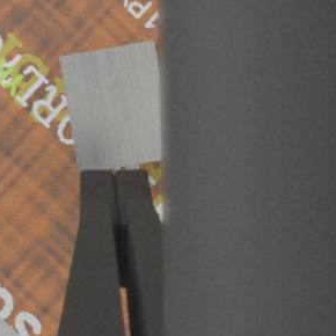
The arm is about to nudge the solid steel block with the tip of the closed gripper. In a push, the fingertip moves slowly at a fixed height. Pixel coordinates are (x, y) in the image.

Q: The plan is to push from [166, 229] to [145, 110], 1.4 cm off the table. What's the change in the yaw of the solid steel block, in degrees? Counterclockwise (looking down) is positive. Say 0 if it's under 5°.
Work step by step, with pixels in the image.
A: In the image, it goes mostly up.
The center of mass is at [114, 106].
The push's line passes right of the center of mass.
Pushing up, right of the center of mass, turns it counterclockwise.
Answer: 17
